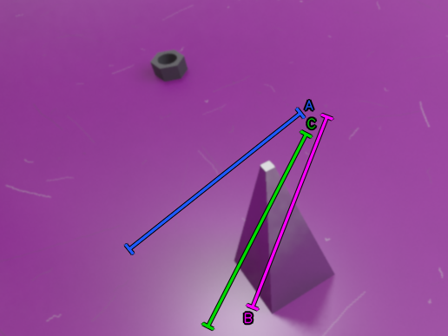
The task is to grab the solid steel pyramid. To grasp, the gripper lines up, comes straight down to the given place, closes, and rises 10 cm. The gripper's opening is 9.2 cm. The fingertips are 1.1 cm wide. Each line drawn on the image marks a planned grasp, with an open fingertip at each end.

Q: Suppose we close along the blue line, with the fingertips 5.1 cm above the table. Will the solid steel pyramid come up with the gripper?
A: No
